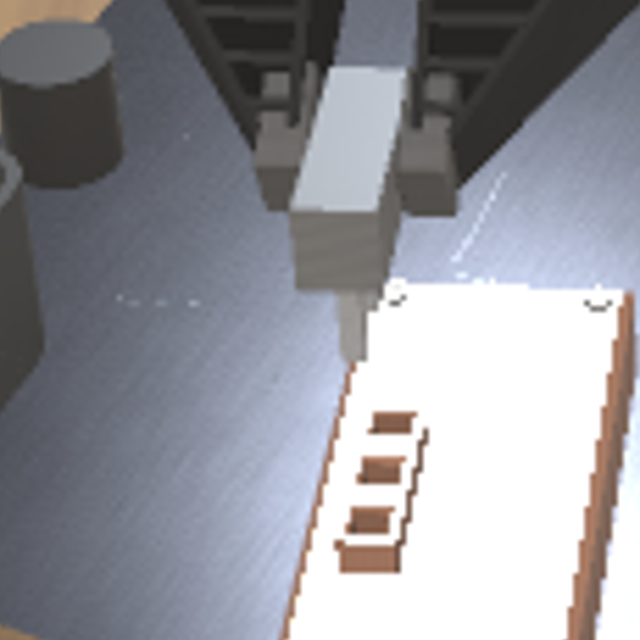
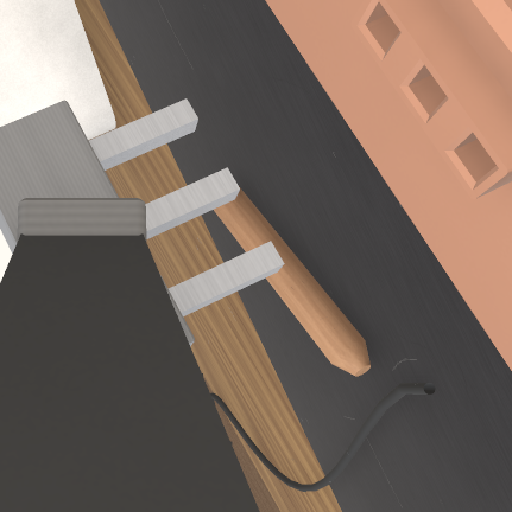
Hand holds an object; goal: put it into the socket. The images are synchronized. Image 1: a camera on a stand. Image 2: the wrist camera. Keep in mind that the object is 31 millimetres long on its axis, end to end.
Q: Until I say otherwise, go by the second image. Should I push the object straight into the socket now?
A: Yes. It's lined up and straight, so slide it straight in.
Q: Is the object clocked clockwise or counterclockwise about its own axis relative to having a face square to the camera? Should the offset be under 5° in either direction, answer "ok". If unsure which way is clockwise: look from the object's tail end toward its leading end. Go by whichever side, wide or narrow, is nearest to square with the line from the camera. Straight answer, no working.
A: counterclockwise
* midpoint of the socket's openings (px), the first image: (380, 471)
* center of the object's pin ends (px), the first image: (367, 306)
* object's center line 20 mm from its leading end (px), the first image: (358, 200)
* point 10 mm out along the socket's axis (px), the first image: (376, 421)
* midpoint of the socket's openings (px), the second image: (423, 92)
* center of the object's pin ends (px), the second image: (231, 183)
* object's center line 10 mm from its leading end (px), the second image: (167, 212)
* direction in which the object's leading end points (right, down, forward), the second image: [0.90, -0.41, 0.13]
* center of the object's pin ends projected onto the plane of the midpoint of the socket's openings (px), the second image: (424, 94)
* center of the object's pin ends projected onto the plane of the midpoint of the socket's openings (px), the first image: (381, 469)
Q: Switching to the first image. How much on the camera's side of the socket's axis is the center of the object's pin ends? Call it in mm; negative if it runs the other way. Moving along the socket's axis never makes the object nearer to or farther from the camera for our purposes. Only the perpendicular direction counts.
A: -0.4
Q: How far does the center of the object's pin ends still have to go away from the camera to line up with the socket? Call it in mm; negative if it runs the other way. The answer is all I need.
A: -0.4
